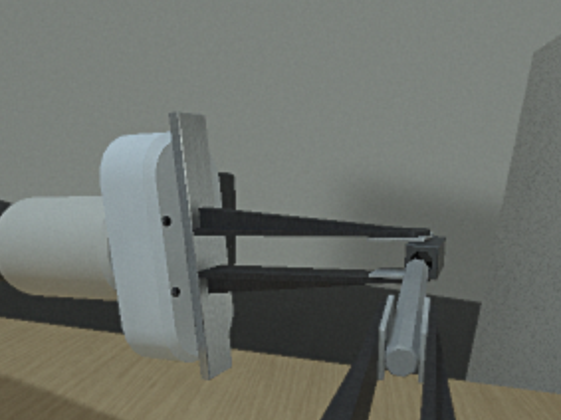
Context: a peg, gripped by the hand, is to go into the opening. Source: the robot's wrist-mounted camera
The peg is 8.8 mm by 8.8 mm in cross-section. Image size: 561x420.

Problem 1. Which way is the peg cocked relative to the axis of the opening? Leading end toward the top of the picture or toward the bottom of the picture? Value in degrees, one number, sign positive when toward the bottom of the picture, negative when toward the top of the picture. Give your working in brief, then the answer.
Leading end at (416, 269)
50 mm back along its center line: (408, 318)
If it were straight, that would be at (392, 303)
The difference has a component of 14.1 px toward the bottom of the picture
At about 3.1 px/mm, that's 14.1 / 3.1 = 4.5 mm
Its rear end leans asin(4.5 / 50) = 5° that way, so its leading end points toward the top of the picture
=> -5

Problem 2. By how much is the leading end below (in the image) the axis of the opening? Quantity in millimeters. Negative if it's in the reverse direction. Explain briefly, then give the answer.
Leading end at (416, 269), opening at (421, 262)
Gap along the axis ≈ 6.9 mm
Pushed straight in, it lands at (419, 266)
Its miss has a component of 4.0 px toward the bottom of the picture
Scale that way ≈ 2.4 px/mm
Offset = 4.0 / 2.4 = 1.7 mm
=> +1.7

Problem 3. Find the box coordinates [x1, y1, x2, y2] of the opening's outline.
[409, 251, 432, 273]

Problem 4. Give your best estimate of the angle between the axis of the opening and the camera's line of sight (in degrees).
14

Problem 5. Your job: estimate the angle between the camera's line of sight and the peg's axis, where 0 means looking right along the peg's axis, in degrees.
18

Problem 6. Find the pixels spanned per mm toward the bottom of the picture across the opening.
2.4

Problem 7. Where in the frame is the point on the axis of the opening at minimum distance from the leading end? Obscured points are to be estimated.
(418, 265)
